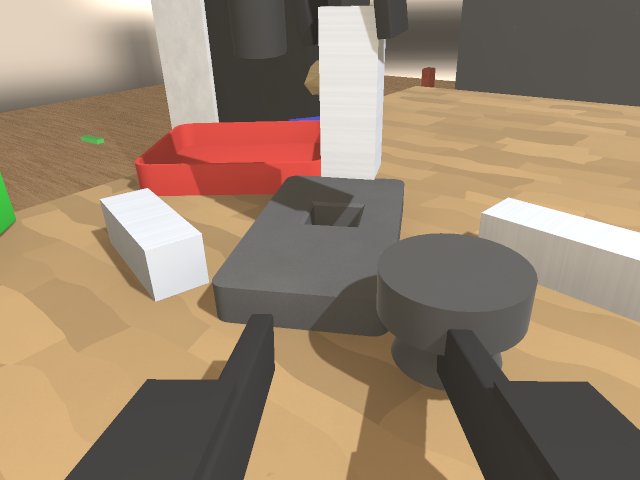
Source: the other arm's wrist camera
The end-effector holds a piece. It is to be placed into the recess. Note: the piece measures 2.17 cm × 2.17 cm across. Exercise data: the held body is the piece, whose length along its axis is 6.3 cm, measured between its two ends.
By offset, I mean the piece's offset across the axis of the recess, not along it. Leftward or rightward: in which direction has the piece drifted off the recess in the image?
Rightward
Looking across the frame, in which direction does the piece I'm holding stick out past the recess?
To the right.
